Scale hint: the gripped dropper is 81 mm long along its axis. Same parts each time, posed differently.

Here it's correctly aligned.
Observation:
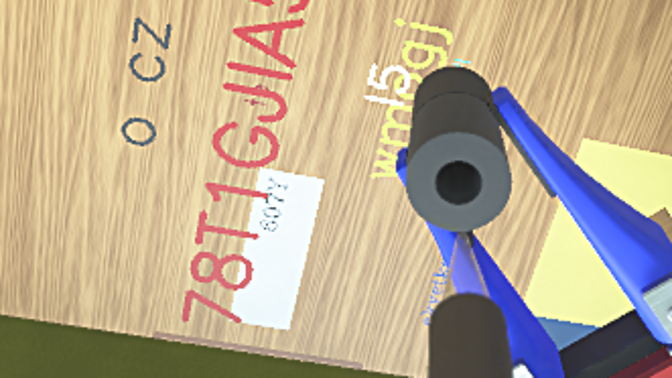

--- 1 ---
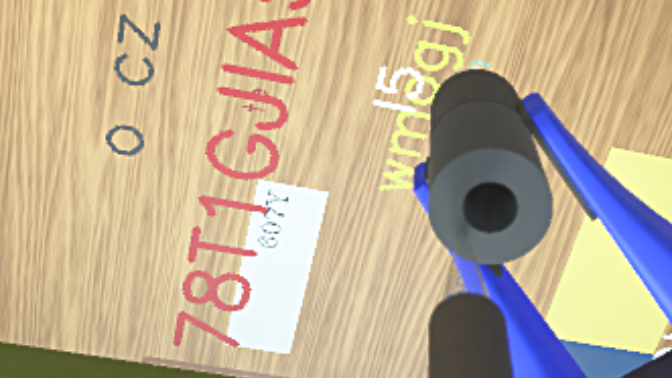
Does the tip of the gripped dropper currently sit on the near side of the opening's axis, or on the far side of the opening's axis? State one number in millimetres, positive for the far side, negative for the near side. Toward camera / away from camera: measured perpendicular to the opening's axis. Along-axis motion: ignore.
5.3
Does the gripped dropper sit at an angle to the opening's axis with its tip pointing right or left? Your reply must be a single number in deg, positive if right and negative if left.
0
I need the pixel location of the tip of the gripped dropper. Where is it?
[461, 236]
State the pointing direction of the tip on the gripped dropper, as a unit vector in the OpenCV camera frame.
[0.04, -0.23, 0.97]

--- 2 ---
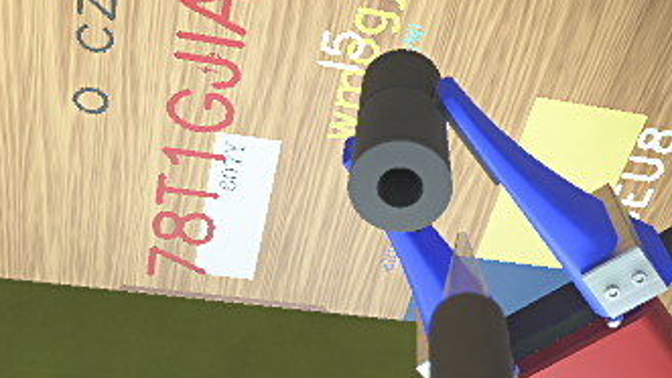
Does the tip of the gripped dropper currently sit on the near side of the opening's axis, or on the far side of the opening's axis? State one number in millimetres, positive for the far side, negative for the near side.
-4.8
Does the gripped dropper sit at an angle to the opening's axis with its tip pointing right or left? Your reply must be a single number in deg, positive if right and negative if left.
2
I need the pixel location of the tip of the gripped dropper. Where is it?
[461, 236]
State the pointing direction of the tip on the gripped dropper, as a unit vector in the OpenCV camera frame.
[0.04, -0.23, 0.97]

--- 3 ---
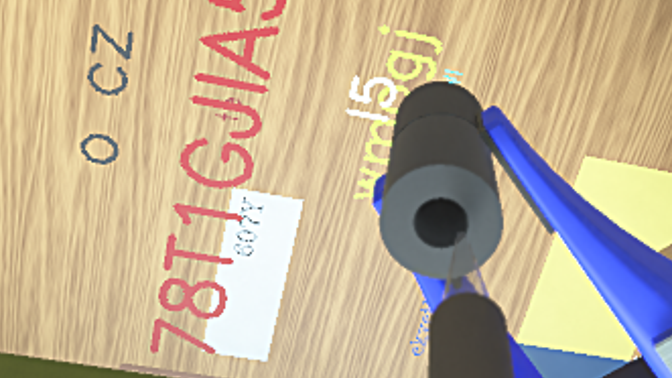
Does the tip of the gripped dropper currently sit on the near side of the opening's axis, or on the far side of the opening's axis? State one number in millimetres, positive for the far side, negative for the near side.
2.8
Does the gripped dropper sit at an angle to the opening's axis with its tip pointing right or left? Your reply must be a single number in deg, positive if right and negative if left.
0
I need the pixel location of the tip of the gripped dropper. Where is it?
[461, 236]
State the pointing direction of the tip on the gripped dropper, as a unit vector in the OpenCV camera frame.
[0.04, -0.23, 0.97]

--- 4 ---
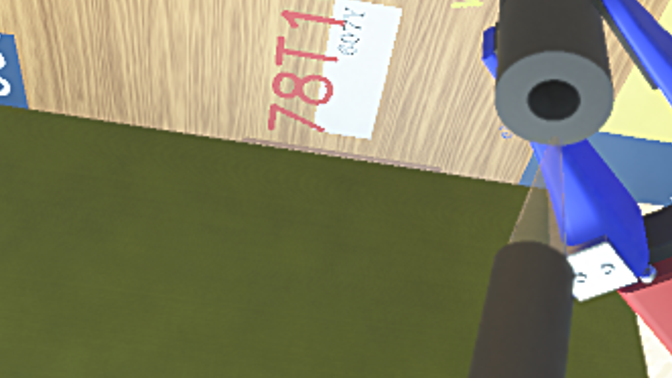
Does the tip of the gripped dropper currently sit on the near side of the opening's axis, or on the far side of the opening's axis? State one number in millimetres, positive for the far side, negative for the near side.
-5.8
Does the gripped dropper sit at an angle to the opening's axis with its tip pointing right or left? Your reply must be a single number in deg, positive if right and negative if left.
8
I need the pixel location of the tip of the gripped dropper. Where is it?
[555, 139]
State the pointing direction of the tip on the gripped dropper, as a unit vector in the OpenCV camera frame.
[0.26, -0.55, 0.79]

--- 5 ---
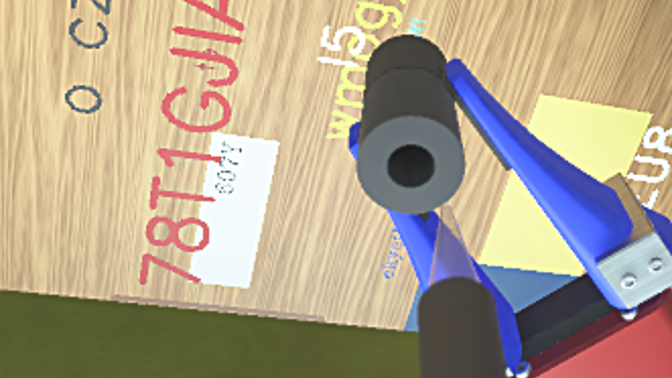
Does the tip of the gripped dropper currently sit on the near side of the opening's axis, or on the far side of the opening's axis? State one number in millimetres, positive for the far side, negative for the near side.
-2.0
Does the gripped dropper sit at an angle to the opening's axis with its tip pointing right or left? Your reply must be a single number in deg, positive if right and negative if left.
1
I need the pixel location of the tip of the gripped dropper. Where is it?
[446, 208]
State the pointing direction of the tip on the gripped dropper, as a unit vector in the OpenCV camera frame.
[-0.01, -0.32, 0.95]

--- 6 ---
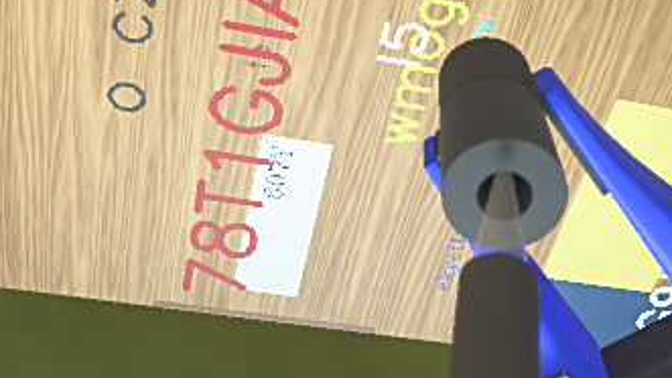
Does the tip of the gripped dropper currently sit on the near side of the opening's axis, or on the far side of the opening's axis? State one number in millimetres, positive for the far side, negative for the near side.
-7.2
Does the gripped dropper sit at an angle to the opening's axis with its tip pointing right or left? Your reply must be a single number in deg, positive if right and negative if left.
8
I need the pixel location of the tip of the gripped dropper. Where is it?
[504, 163]
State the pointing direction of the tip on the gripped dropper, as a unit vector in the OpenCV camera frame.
[0.14, -0.47, 0.87]

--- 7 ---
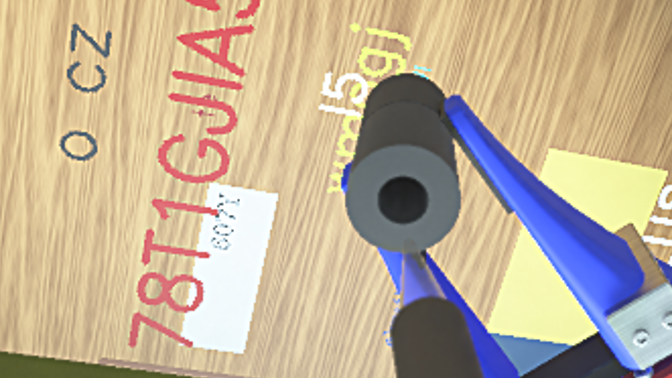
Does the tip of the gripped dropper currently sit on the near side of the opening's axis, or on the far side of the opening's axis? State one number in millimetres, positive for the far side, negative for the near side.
3.8
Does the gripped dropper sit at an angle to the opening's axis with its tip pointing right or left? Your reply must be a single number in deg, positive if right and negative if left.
-7
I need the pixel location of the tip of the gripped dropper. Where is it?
[408, 242]
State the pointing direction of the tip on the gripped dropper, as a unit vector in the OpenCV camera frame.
[-0.11, -0.21, 0.97]
